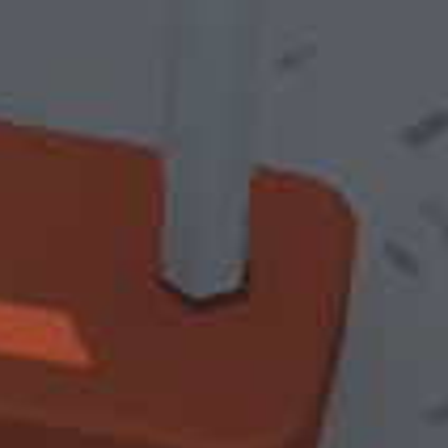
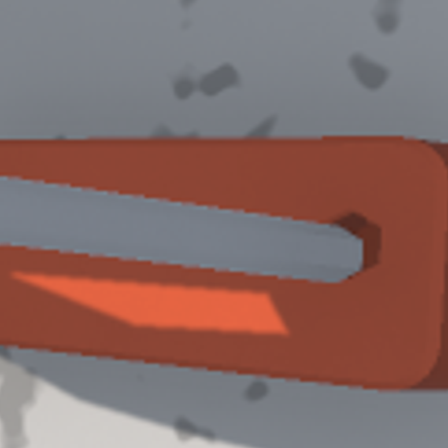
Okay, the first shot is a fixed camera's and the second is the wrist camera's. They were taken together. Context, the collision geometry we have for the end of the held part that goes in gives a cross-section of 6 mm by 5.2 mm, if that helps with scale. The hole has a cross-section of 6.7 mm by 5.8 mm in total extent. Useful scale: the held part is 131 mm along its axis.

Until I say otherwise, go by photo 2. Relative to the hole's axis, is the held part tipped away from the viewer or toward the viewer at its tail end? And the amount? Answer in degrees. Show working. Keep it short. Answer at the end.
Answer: Tip at [339, 254]
30 mm back along its center line: [156, 230]
If it were straight, that would be at [165, 242]
The difference has a component of 10.1 px away from the viewer
At about 9.69 px/mm, that's 10.1 / 9.69 = 1.0 mm
Its tail end leans asin(1.0 / 30) = 2° that way, so its tip points toward the viewer
Answer: 2° away
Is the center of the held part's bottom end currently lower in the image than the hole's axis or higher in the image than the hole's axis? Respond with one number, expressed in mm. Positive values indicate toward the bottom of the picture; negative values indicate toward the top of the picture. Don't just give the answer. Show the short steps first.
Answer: Tip at [339, 254], hole at [348, 243]
Gap along the axis ≈ 1.6 mm
Pushed straight in, it lands at [347, 255]
Its miss has a component of 11.7 px toward the bottom of the picture
Scale that way ≈ 9.49 px/mm
Offset = 11.7 / 9.49 = 1.2 mm
Answer: 1.2
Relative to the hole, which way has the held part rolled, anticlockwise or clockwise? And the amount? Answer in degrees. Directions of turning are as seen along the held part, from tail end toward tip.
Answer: 2° anticlockwise
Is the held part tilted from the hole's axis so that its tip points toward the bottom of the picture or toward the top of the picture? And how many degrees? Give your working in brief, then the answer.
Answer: Tip at [339, 254]
30 mm back along its center line: [156, 230]
If it were straight, that would be at [165, 242]
The difference has a component of 10.6 px toward the top of the picture
At about 10.46 px/mm, that's 10.6 / 10.46 = 1.0 mm
Its tail end leans asin(1.0 / 30) = 2° that way, so its tip points toward the bottom of the picture
Answer: 2° down
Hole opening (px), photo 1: [206, 273]
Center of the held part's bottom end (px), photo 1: [204, 271]
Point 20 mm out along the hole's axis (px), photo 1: [222, 69]
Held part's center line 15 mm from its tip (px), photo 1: [209, 112]
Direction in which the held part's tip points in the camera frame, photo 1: [0.03, 0.62, 0.79]
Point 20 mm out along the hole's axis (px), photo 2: [237, 234]
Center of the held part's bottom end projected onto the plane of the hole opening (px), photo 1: [202, 286]
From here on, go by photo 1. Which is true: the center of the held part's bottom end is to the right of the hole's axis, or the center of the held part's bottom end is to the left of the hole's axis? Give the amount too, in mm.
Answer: 0.2 mm left
